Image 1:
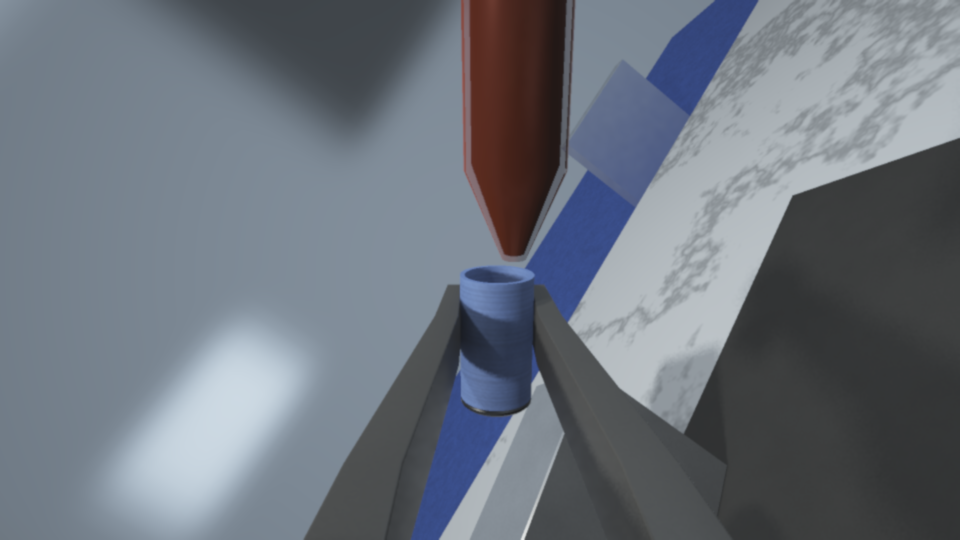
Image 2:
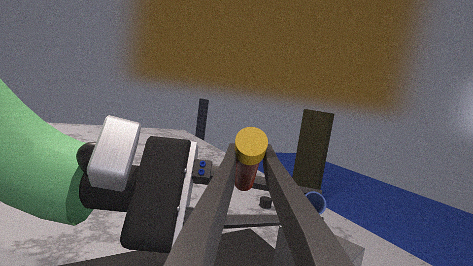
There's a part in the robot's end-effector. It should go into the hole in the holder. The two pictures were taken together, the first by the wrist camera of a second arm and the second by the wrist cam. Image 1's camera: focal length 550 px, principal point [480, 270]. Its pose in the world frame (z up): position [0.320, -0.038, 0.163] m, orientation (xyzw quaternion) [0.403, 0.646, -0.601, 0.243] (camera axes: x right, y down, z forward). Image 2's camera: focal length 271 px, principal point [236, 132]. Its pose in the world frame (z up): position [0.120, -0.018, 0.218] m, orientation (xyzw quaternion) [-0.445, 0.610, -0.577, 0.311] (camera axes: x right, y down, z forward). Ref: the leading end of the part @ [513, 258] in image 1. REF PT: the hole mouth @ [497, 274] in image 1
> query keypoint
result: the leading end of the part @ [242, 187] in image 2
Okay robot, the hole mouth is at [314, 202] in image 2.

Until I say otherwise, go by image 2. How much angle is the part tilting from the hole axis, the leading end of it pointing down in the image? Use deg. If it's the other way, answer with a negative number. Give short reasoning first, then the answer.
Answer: Leading end at [242, 187]
50 mm back along its center line: [247, 162]
If it were straight, that would be at [254, 163]
The difference has a component of 1.0 px up in the image
At about 1.47 px/mm, that's 1.0 / 1.47 = 0.7 mm
Its tail end leans asin(0.7 / 50) = 1° that way, so its leading end points down in the image
=> 1

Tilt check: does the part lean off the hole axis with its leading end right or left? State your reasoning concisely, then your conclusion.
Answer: Leading end at [242, 187]
50 mm back along its center line: [247, 162]
If it were straight, that would be at [254, 163]
The difference has a component of 6.8 px left
At about 1.56 px/mm, that's 6.8 / 1.56 = 4.4 mm
Its tail end leans asin(4.4 / 50) = 5° that way, so its leading end points right
=> right

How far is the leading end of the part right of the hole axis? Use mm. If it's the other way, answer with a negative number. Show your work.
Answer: Leading end at [242, 187], hole at [314, 202]
Gap along the axis ≈ 20.4 mm
Pushed straight in, it lands at [239, 194]
Its miss has a component of 75.3 px left
Scale that way ≈ 1.12 px/mm
Offset = 75.3 / 1.12 = 67.2 mm
=> -67.2

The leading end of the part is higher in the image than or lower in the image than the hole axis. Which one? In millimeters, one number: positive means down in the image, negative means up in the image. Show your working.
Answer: Leading end at [242, 187], hole at [314, 202]
Gap along the axis ≈ 20.4 mm
Pushed straight in, it lands at [239, 194]
Its miss has a component of 6.1 px up in the image
Scale that way ≈ 1.15 px/mm
Offset = 6.1 / 1.15 = 5.3 mm
=> -5.3

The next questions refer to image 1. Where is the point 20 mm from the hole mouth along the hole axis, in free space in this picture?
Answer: [497, 202]

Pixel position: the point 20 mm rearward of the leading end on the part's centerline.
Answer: [516, 120]

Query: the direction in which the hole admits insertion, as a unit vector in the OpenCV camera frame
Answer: [0.00, 0.97, 0.25]

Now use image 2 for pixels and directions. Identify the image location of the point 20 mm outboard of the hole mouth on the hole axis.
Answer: [324, 196]

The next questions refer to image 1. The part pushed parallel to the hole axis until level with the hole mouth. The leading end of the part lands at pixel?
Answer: [511, 382]
